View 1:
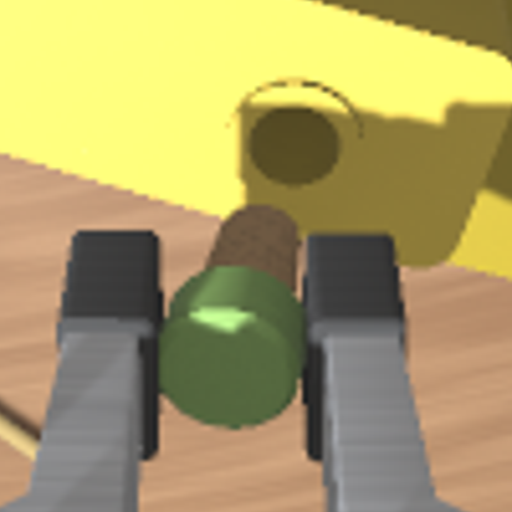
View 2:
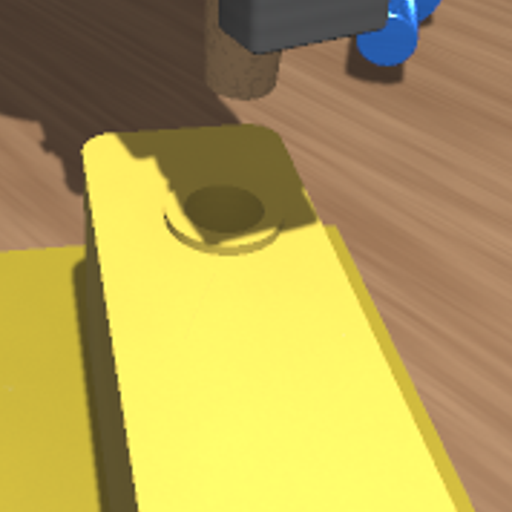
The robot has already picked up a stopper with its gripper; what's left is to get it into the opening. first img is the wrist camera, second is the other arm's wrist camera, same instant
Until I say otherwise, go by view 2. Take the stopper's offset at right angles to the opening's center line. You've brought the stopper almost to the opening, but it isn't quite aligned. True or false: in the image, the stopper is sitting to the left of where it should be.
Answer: False
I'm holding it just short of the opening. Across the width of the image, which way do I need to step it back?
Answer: To the left.
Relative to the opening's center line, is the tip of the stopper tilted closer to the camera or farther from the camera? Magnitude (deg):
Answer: Farther, 4°
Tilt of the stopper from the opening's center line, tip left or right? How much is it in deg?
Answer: Left, 2°
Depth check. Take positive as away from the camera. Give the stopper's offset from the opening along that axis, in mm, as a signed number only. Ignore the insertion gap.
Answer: -3
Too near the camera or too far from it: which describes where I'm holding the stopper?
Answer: Too near the camera.
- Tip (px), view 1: (260, 239)
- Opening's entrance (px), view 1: (294, 146)
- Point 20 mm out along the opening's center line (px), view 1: (287, 224)
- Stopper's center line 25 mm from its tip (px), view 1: (229, 358)
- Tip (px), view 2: (240, 80)
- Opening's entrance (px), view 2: (223, 208)
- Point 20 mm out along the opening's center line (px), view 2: (229, 94)
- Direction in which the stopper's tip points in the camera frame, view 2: [0.00, 0.84, 0.54]
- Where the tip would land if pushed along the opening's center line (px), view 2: (232, 220)
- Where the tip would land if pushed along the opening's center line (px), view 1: (270, 144)
